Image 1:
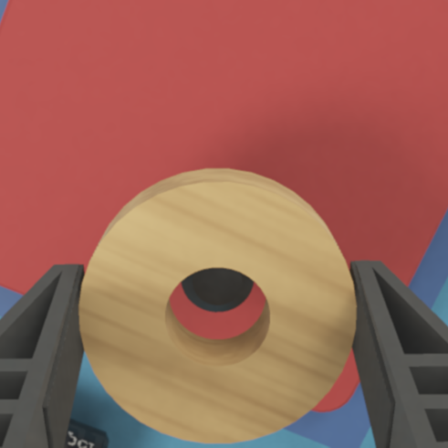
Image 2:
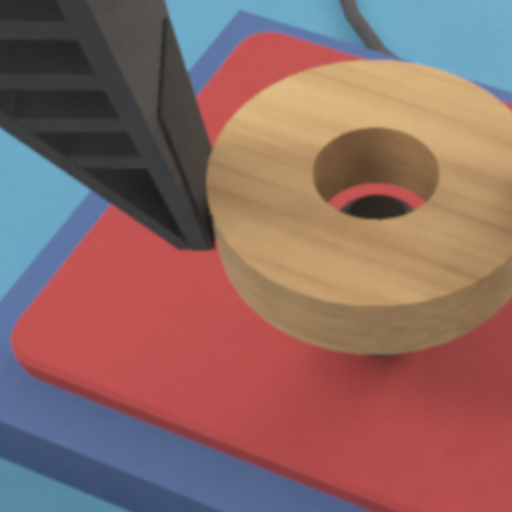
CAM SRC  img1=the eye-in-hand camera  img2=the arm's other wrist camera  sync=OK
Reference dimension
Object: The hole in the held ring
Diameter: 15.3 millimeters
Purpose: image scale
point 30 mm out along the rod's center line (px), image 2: (373, 15)
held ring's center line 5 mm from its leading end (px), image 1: (217, 305)
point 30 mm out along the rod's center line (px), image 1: (217, 367)
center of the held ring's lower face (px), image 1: (217, 293)
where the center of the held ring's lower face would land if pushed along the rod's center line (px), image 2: (377, 227)
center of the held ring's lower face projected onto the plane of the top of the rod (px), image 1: (217, 293)
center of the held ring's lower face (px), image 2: (377, 226)
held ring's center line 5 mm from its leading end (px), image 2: (376, 199)
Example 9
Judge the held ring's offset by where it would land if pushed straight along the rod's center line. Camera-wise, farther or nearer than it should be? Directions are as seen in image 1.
Farther
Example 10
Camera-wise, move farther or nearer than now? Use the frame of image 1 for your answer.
Nearer
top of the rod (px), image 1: (217, 281)
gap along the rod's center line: 0 mm
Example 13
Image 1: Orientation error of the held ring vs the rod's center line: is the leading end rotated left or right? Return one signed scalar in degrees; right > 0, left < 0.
0
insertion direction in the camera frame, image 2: [-0.03, 0.52, 0.86]
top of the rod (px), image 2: (377, 216)
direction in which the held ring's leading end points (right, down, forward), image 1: [0.00, -0.21, 0.98]
